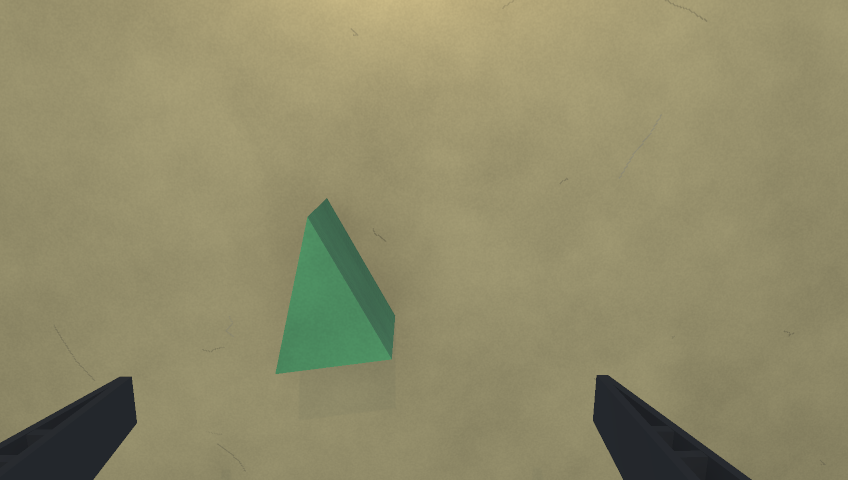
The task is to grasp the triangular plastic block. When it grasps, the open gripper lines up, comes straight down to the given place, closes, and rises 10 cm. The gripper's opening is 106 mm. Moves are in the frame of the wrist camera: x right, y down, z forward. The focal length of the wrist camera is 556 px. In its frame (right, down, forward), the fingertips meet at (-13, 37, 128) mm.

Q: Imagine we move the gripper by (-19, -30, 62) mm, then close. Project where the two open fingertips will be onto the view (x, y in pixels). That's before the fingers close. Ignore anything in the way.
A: (174, 260) and (485, 261)

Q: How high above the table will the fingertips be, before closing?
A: 6 mm

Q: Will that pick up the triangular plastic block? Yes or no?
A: Yes
